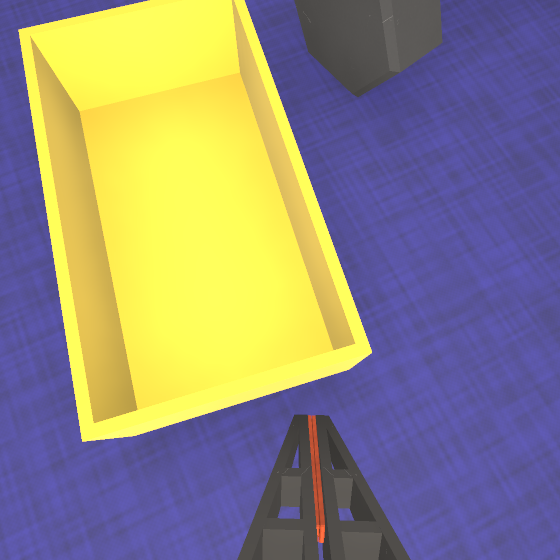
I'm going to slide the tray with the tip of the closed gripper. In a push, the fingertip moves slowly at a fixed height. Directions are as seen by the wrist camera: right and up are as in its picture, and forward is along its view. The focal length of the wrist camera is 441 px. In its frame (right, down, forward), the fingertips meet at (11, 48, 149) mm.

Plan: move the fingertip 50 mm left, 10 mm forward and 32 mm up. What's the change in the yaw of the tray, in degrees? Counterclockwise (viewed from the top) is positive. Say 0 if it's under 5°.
-16
